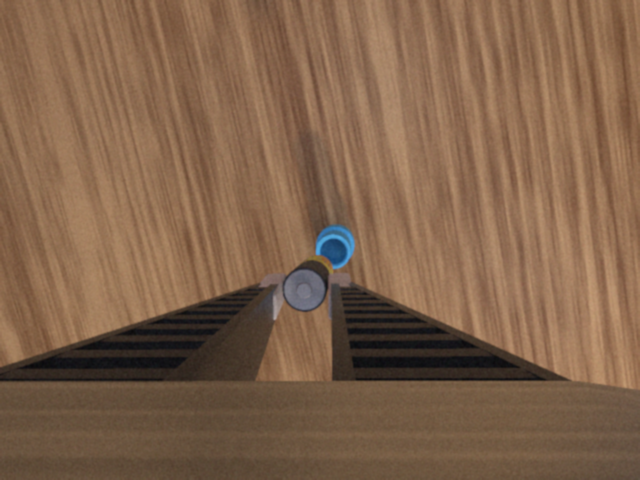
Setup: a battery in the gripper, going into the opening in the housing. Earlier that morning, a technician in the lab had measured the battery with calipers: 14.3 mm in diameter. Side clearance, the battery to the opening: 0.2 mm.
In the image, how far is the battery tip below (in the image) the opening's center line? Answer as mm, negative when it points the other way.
0.6
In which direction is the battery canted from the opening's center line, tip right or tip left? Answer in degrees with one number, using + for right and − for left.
-1
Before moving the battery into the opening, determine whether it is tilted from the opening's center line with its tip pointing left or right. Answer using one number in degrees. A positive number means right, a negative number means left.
-1
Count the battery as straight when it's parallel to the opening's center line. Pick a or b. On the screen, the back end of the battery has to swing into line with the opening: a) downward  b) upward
a
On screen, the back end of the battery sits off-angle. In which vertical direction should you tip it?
Down
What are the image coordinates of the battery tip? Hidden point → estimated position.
(317, 270)
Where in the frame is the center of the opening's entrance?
(333, 251)
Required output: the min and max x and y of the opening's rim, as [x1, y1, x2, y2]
[319, 238, 346, 264]
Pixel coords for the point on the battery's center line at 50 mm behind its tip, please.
(304, 289)
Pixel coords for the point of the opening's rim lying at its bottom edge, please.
(333, 264)
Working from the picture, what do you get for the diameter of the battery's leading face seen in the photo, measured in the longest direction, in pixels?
32 px
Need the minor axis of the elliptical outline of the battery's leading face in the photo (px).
32 px
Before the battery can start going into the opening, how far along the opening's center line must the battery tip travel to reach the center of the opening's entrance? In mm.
Unclear from nearly end-on: roughly 42 to 65 mm. A side view would help.
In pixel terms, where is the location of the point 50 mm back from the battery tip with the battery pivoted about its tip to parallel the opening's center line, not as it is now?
(302, 305)
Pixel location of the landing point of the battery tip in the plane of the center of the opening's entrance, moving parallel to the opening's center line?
(324, 252)
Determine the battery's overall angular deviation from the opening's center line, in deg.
6 degrees
